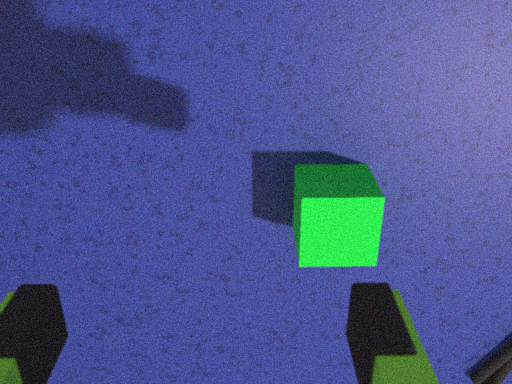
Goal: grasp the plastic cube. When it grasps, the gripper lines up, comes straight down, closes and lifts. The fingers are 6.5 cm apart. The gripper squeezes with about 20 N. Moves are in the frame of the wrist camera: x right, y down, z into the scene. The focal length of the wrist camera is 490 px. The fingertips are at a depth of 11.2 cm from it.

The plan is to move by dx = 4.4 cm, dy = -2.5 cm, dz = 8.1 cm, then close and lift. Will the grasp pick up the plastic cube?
Yes.

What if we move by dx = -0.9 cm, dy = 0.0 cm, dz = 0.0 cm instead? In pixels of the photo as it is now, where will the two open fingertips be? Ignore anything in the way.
(25, 311) and (309, 309)
